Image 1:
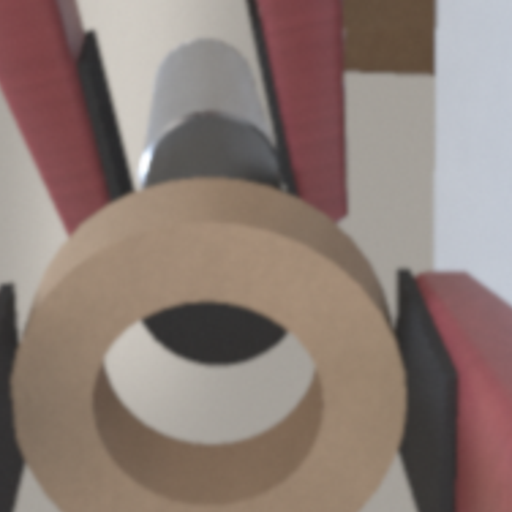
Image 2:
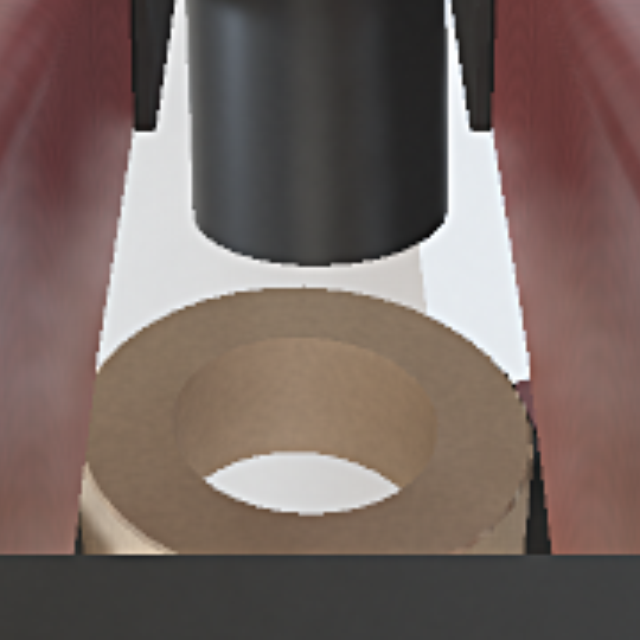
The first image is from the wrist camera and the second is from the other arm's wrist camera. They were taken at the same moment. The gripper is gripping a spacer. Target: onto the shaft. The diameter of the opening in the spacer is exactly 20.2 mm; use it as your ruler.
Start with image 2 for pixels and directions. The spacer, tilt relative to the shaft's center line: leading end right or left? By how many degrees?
3° right
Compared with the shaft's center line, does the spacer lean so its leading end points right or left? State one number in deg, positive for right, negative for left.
3
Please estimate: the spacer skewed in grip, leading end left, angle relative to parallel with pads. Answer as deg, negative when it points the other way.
-2
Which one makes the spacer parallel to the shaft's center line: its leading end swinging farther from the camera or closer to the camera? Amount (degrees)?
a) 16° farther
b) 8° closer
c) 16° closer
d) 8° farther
d
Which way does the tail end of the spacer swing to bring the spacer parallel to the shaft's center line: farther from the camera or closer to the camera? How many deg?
8° closer
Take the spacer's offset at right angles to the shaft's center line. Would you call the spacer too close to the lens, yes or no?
No
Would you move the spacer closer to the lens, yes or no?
Yes
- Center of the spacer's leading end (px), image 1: (210, 350)
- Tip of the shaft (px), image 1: (218, 282)
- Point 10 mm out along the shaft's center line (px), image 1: (220, 308)
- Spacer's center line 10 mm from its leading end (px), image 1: (208, 399)
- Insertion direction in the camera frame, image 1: [0.00, -0.27, 0.96]
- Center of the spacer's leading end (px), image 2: (305, 419)
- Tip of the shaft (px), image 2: (320, 206)
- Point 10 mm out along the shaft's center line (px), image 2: (323, 331)
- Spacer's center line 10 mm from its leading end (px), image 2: (300, 526)
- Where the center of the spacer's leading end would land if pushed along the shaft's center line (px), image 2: (300, 198)
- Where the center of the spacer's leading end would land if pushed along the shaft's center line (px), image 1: (207, 297)
